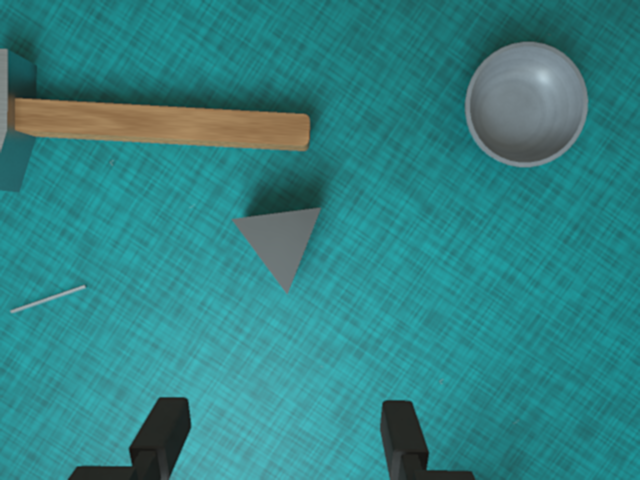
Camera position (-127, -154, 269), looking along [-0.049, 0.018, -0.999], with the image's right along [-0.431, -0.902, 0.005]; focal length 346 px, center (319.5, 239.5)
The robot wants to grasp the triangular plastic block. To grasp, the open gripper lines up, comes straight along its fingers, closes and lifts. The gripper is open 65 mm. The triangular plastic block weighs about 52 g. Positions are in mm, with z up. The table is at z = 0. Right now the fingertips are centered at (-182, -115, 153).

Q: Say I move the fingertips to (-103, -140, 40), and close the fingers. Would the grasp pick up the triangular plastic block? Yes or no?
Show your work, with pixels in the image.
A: Open fingertips: (234, 196) and (333, 198)
Their height above the table: 40 mm
Way in: clear.
Between the pads: nothing. They close 20 mm to the side of it.
Answer: No

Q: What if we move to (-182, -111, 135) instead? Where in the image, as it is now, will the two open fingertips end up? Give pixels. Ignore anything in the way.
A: (197, 391) and (361, 393)

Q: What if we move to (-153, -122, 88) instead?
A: (222, 291) and (346, 293)

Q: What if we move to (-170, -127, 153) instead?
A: (206, 366) and (397, 369)

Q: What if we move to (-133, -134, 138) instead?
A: (192, 256) and (364, 259)

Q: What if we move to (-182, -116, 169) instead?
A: (173, 441) and (392, 444)

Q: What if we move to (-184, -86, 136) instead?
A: (142, 423) and (307, 426)

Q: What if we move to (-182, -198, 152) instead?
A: (409, 308) and (599, 311)

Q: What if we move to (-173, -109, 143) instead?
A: (174, 383) and (349, 385)
